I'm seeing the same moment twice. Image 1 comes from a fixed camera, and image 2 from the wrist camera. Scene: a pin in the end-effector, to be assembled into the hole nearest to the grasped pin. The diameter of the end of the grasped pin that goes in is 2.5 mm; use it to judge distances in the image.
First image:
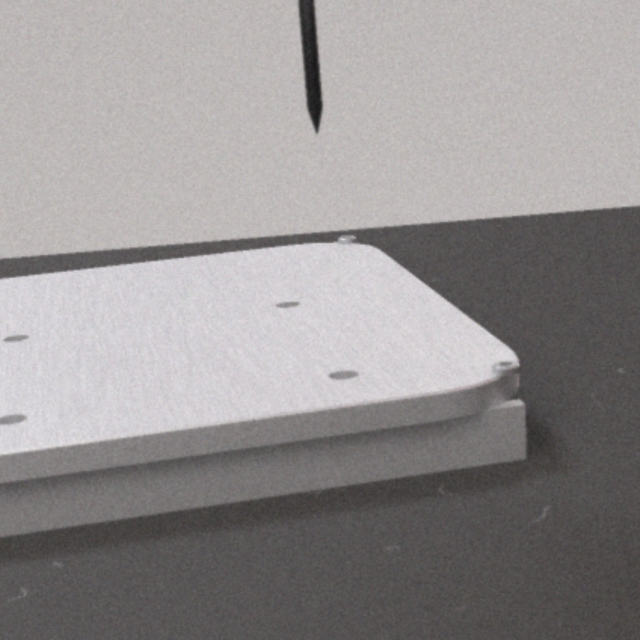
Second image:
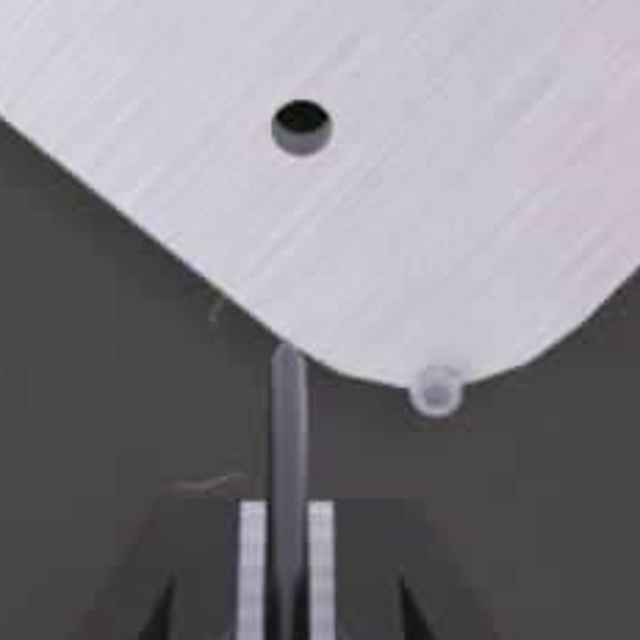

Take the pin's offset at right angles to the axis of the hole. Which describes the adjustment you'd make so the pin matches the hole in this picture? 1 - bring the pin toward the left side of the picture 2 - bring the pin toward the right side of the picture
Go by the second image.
2
